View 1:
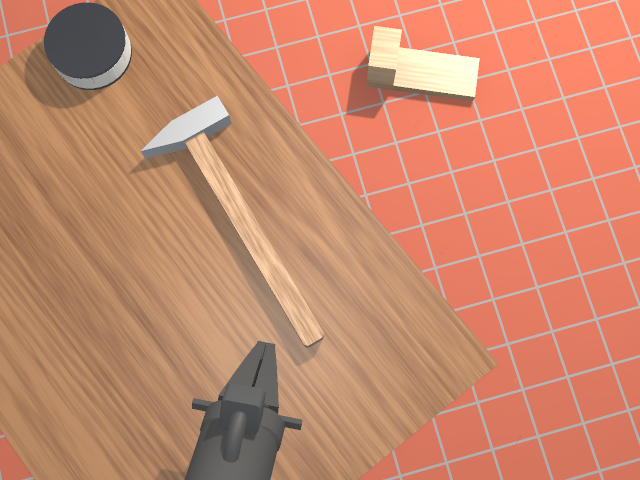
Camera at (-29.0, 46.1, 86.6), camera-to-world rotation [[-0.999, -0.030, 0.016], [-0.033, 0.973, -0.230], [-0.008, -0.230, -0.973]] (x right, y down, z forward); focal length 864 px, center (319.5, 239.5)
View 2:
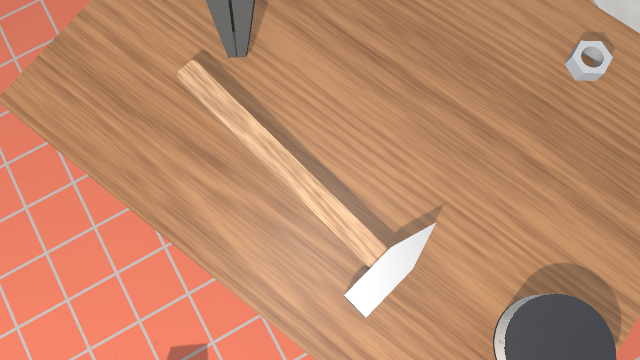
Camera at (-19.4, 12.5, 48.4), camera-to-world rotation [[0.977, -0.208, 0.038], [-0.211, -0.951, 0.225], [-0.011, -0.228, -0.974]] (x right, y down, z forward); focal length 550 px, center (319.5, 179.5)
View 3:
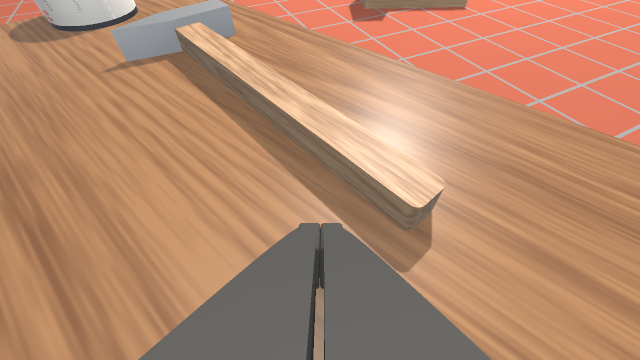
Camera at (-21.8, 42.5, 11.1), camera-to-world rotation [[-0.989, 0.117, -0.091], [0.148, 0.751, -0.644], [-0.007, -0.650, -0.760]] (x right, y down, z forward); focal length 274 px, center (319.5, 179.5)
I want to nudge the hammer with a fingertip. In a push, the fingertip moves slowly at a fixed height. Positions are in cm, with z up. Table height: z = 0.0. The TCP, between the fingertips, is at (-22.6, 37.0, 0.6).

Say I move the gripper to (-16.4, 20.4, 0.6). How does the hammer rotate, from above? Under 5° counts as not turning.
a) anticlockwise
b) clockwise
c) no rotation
a
